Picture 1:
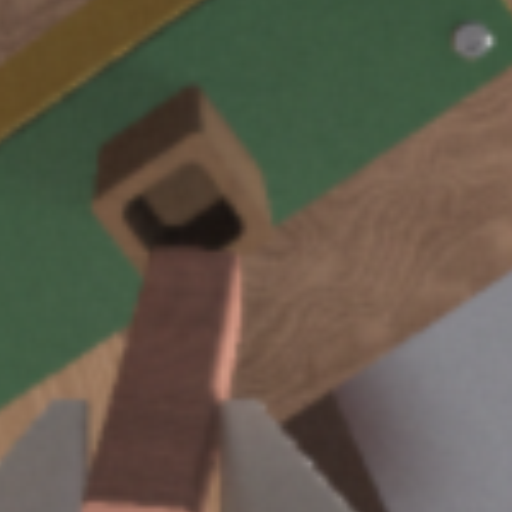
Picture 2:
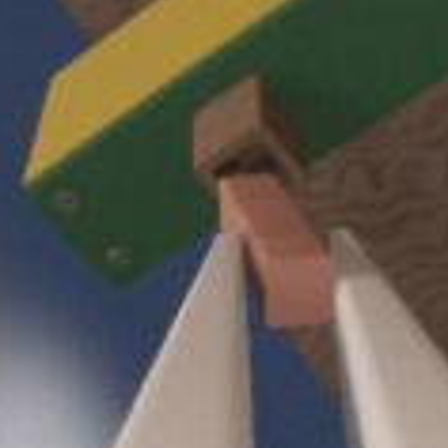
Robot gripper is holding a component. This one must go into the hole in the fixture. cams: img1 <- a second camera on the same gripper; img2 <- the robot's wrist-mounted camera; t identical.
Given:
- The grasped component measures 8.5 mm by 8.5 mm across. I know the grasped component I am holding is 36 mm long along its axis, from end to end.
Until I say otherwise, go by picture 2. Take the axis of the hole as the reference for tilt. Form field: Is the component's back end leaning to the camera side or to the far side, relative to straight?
The back end leans 12° to the camera side.
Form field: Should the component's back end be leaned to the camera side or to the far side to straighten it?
The back end should be leaned 12° to the far side.
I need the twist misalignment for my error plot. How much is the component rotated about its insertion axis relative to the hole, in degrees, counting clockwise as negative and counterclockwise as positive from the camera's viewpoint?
-36°
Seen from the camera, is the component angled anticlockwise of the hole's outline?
No
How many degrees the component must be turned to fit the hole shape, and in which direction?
36° counterclockwise
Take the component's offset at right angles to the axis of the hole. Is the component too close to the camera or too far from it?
Too close
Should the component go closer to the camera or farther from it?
Farther
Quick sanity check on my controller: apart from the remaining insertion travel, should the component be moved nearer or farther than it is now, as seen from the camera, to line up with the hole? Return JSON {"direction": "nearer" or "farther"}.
{"direction": "farther"}
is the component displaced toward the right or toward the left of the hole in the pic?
toward the left
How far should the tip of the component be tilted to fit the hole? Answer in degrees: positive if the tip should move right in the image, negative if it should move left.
+9°
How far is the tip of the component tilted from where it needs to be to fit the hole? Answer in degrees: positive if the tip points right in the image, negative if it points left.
-9°
